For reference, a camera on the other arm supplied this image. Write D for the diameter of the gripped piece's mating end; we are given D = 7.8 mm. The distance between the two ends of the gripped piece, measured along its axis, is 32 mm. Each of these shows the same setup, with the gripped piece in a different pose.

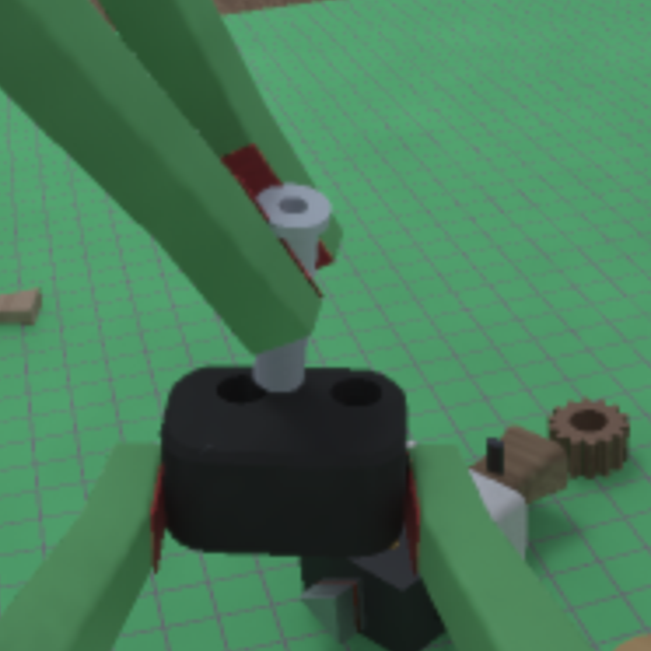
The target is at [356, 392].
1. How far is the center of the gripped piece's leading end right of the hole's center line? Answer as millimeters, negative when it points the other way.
-12.0

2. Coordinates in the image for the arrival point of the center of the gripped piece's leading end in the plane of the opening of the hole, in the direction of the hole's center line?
[278, 382]

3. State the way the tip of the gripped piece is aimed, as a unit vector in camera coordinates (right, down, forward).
[-0.08, 0.82, 0.57]

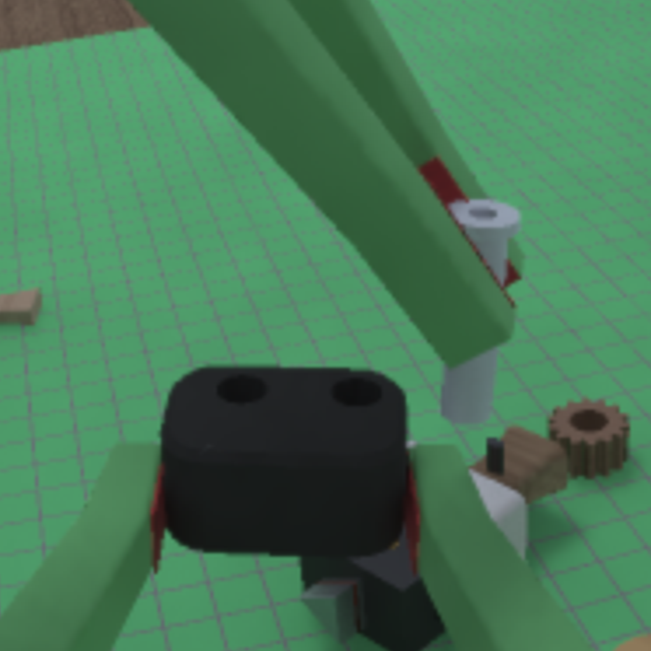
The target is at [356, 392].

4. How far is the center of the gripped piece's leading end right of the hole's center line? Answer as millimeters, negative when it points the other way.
16.7

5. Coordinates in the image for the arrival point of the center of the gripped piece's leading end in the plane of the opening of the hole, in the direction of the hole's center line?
[465, 414]

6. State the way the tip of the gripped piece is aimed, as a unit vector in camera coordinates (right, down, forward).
[-0.02, 0.93, 0.37]

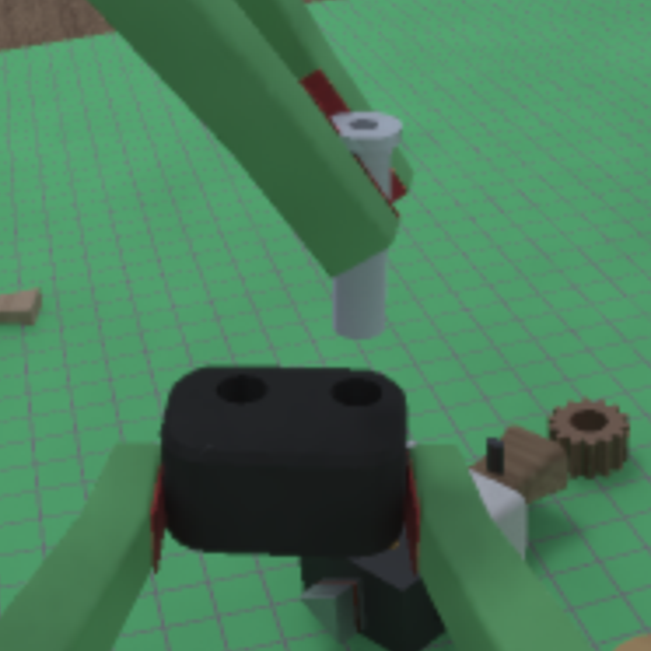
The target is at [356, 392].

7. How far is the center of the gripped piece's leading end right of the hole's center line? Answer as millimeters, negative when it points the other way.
0.0

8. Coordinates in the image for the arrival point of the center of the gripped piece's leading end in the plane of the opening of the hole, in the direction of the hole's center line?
[356, 392]

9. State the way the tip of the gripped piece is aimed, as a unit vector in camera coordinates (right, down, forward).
[0.00, 0.91, 0.42]

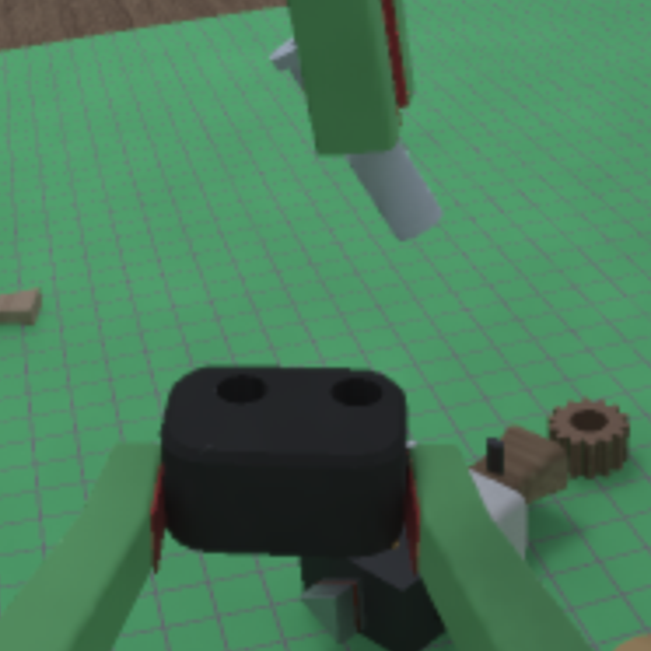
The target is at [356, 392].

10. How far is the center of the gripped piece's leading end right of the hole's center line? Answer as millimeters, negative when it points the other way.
8.4

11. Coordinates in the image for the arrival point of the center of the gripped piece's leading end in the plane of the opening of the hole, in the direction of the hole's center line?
[411, 386]

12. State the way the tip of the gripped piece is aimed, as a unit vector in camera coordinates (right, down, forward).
[0.53, 0.81, 0.26]

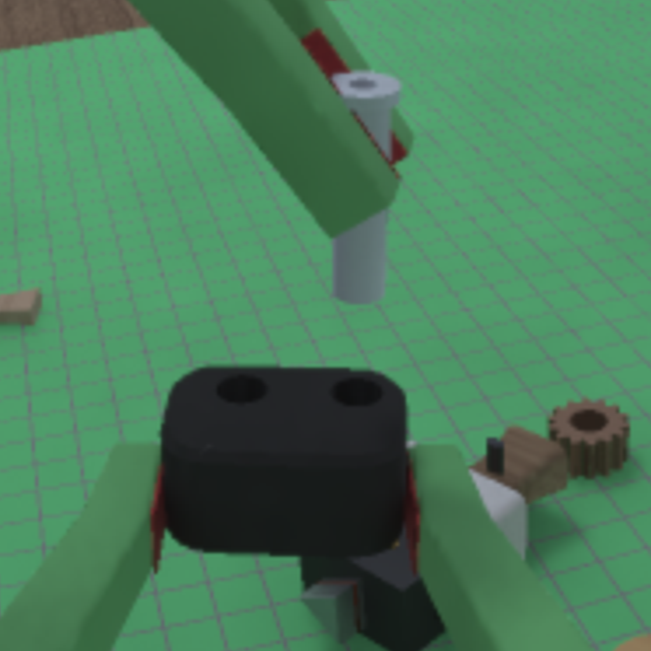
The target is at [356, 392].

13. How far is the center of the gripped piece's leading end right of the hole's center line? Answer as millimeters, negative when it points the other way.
-0.1

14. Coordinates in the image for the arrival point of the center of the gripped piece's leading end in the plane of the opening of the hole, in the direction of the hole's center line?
[356, 392]

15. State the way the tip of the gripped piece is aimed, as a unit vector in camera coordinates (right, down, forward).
[0.00, 0.91, 0.42]

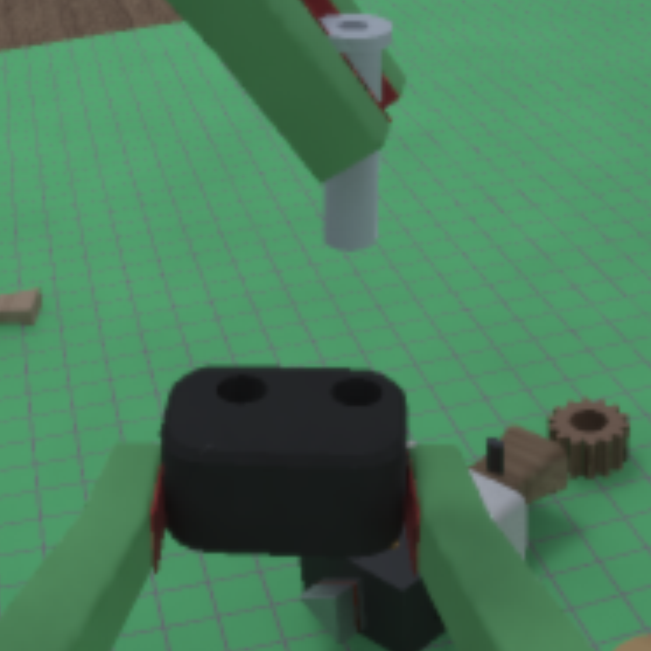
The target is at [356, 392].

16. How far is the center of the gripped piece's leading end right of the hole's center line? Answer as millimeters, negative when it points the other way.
-1.6

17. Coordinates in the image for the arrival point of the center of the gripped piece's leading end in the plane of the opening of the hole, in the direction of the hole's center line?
[346, 390]

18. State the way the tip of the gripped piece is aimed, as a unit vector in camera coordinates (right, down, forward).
[0.00, 0.89, 0.45]

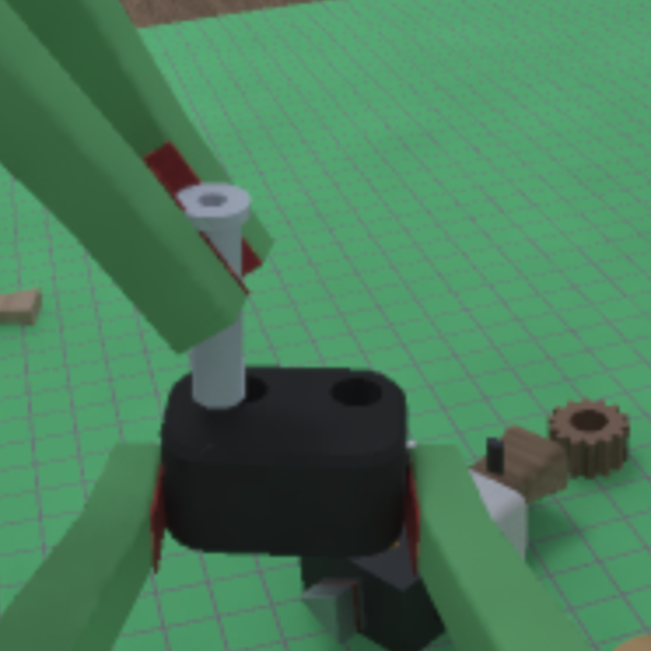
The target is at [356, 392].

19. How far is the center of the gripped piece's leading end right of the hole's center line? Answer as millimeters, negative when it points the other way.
-20.8

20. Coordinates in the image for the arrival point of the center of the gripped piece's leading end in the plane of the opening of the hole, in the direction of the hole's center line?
[219, 409]

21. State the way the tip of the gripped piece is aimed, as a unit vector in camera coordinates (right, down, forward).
[0.00, 0.89, 0.45]

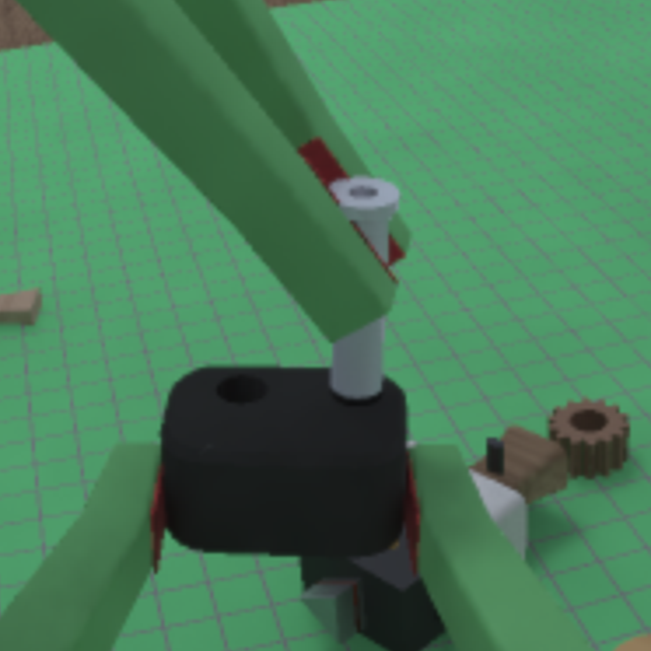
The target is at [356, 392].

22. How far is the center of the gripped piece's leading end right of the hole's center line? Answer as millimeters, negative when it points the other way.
-0.1

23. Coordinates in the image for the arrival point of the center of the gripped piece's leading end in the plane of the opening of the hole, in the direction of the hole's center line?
[356, 392]

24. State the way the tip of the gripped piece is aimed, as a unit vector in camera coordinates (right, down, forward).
[-0.01, 0.91, 0.42]
